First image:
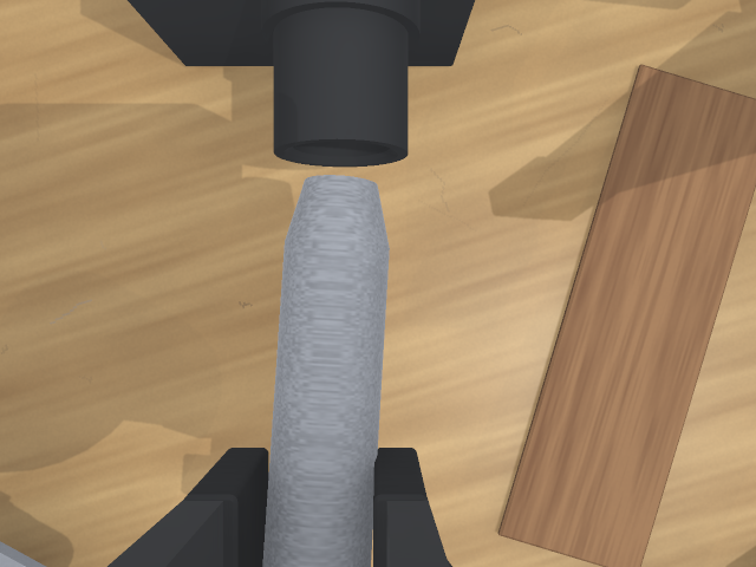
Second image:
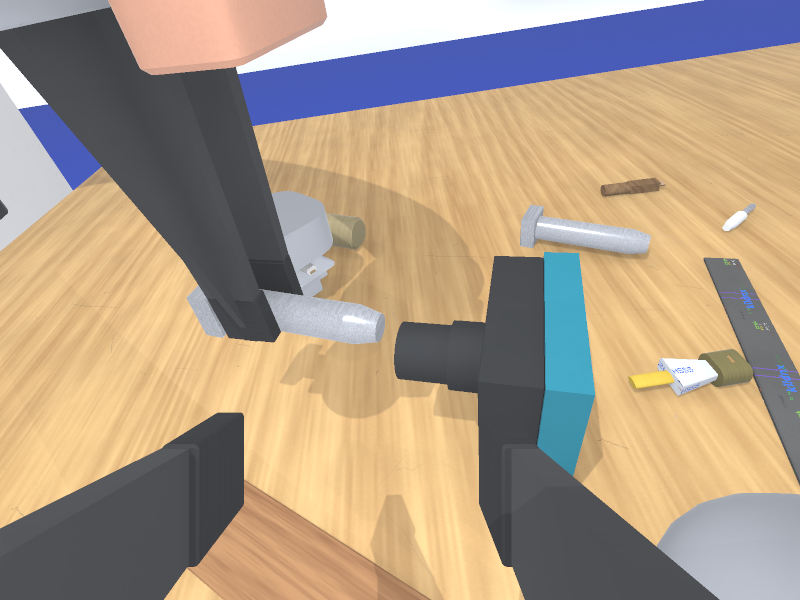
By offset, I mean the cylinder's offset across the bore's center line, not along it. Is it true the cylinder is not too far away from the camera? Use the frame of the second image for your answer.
Yes

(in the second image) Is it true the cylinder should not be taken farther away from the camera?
No

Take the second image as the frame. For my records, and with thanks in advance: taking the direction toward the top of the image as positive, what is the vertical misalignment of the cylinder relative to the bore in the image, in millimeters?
+8 mm

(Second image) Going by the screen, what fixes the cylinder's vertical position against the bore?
Bring it lower

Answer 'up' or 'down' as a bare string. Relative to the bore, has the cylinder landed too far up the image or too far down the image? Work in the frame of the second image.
up

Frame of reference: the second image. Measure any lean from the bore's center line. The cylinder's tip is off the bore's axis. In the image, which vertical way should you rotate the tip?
Up
